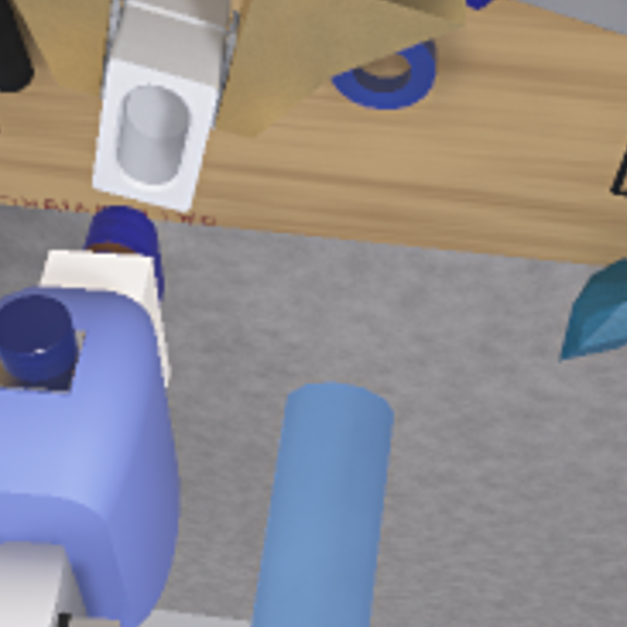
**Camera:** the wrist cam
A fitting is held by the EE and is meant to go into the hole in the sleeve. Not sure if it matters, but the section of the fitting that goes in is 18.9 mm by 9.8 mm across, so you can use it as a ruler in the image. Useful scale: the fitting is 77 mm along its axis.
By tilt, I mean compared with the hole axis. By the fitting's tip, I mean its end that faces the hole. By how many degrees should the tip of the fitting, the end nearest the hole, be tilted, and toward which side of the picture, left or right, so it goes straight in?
2° to the left
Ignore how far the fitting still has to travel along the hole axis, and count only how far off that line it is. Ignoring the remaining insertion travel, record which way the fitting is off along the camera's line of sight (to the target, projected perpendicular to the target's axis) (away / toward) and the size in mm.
Toward, 3.0 mm
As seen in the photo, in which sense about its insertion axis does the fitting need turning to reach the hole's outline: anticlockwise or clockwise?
clockwise
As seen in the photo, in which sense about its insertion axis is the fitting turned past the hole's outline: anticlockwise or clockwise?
anticlockwise
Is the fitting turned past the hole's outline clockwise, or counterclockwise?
counterclockwise
